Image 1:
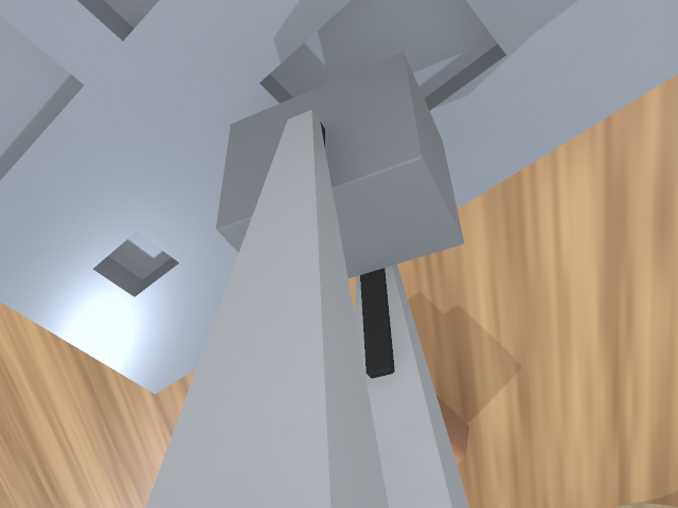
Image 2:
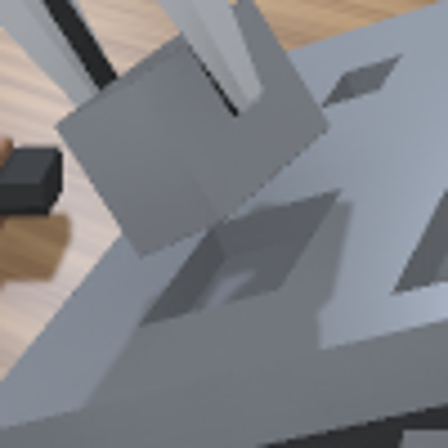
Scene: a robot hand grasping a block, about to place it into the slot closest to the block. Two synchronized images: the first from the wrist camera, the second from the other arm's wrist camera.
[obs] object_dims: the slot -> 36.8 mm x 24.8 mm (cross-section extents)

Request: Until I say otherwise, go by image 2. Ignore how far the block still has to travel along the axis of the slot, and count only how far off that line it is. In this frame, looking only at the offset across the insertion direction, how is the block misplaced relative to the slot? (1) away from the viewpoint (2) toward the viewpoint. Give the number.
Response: 1

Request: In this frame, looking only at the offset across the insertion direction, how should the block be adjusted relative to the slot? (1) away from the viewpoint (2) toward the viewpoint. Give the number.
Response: 2

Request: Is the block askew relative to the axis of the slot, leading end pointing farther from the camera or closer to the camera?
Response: Closer

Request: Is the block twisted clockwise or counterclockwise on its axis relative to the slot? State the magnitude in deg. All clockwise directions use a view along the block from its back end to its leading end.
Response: 17° clockwise

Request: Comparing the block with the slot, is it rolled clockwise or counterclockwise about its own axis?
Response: Clockwise

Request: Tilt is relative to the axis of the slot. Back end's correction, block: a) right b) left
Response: a
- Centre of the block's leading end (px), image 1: [338, 131]
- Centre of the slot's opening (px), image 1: [379, 69]
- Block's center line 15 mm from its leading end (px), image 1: [340, 190]
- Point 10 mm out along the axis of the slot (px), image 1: [378, 94]
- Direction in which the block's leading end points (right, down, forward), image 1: [-0.02, -0.77, 0.64]
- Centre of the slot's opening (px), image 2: [243, 255]
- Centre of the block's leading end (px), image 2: [236, 192]
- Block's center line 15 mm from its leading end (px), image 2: [187, 113]
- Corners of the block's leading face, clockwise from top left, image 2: [140, 258], [248, 165], [331, 127], [223, 221]
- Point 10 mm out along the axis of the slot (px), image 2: [218, 199]
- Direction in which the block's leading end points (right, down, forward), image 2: [0.53, 0.82, 0.22]
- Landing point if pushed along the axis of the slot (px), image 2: [252, 228]
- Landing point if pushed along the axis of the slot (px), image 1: [340, 113]

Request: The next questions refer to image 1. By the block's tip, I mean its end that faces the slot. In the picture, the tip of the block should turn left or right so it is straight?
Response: right
